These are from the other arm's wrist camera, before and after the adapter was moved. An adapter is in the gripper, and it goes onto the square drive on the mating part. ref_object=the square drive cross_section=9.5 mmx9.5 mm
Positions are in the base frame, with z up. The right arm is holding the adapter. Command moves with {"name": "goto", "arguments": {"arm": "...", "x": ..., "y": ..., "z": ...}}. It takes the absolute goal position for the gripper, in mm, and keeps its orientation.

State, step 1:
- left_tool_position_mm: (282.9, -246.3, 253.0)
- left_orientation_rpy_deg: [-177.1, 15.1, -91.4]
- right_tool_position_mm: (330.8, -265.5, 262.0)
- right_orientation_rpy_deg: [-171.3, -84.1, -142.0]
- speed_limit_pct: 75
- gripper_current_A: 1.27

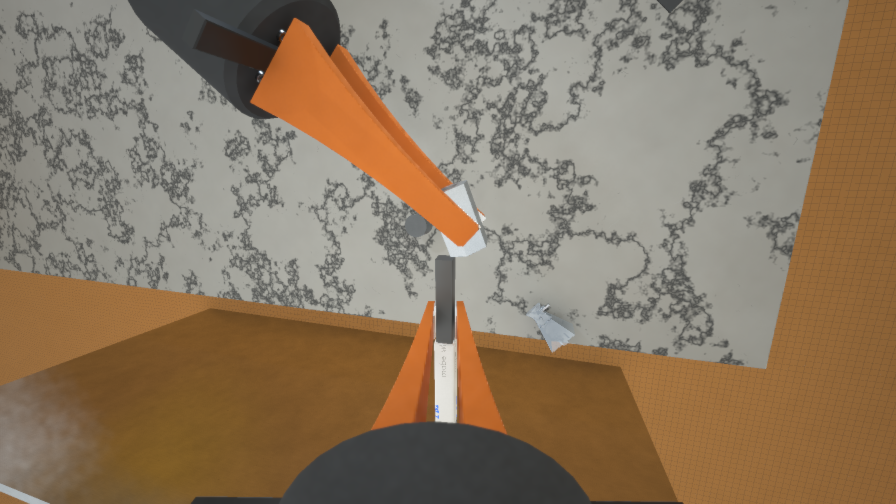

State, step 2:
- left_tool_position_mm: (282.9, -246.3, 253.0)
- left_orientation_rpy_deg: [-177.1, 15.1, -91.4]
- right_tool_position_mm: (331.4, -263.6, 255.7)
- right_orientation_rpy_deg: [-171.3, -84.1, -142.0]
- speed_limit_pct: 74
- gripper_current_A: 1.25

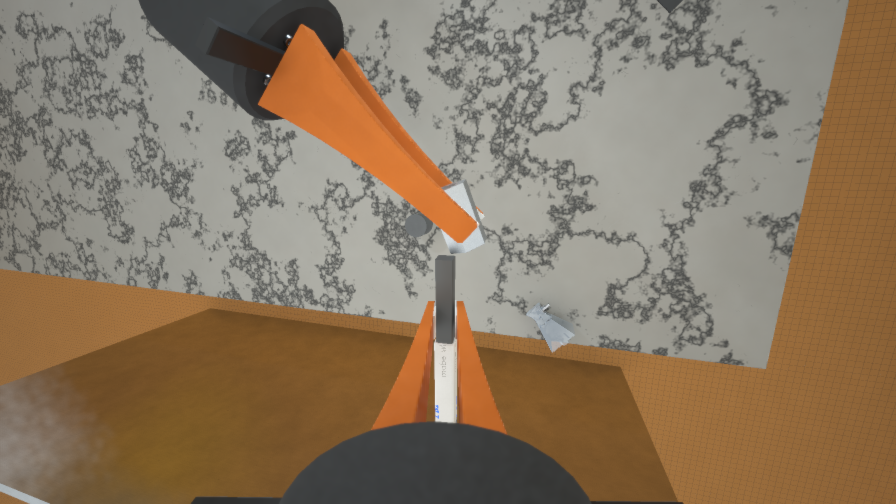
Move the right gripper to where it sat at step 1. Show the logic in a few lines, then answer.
Now at (331.4, -263.6, 255.7)
Move by (-0.6, -1.9, 6.3)
x: 331.4 - 0.6 = 330.8
y: -263.6 - 1.9 = -265.5
z: 255.7 + 6.3 = 262.0
=> {"name": "goto", "arguments": {"arm": "right", "x": 330.8, "y": -265.5, "z": 262.0}}
